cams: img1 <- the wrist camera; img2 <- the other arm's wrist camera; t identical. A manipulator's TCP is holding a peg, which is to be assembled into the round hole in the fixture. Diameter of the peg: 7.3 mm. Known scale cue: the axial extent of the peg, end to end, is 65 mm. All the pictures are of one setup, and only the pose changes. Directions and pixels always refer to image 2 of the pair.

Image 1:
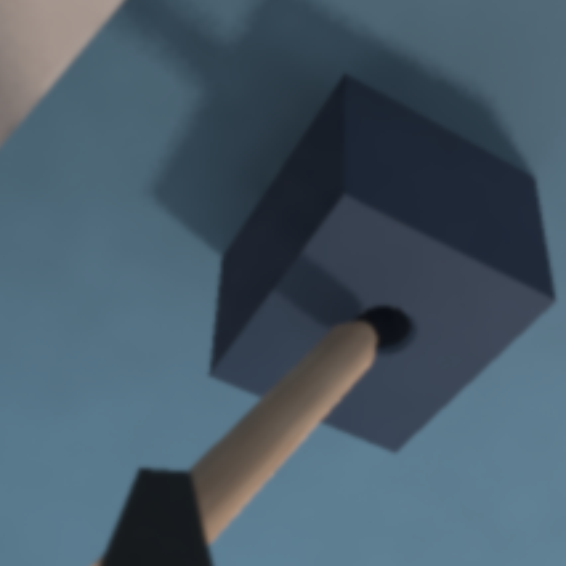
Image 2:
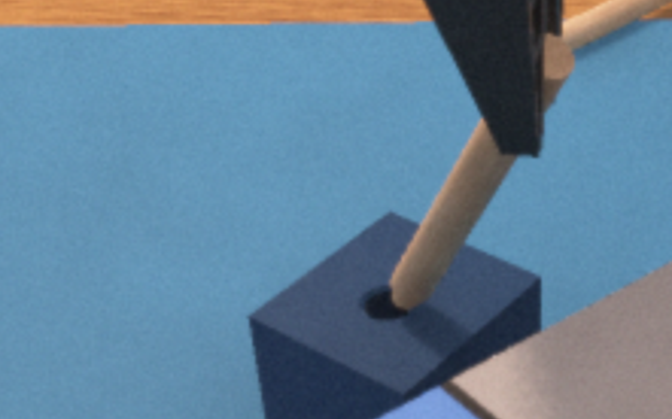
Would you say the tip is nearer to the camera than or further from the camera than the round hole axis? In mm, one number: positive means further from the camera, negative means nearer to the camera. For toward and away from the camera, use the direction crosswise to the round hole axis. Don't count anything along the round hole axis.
-1

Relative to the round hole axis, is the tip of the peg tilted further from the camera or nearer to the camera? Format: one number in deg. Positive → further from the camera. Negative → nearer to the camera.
+23

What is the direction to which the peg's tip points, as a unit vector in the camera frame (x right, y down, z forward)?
[-0.31, 0.39, 0.87]

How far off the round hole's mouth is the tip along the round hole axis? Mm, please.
1 mm

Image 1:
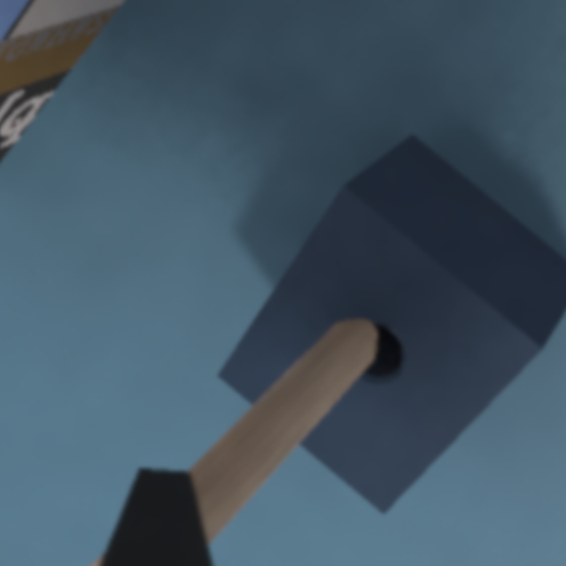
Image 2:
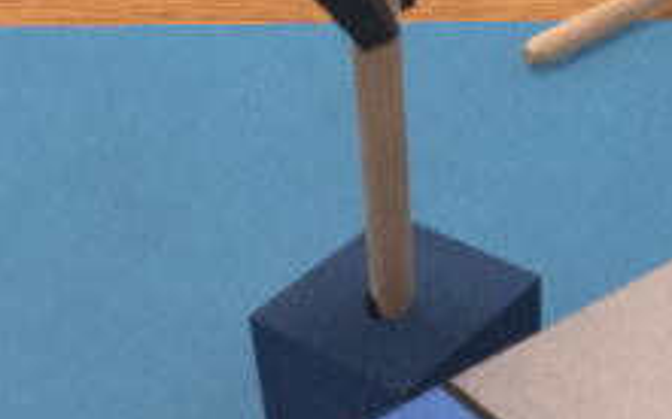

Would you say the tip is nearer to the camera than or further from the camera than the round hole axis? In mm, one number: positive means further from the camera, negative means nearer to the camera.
-3

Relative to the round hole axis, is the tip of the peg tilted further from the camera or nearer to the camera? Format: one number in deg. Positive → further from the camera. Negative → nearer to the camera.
0

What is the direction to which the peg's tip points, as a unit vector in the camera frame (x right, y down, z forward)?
[0.03, 0.72, 0.69]

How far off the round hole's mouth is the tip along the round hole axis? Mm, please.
1 mm
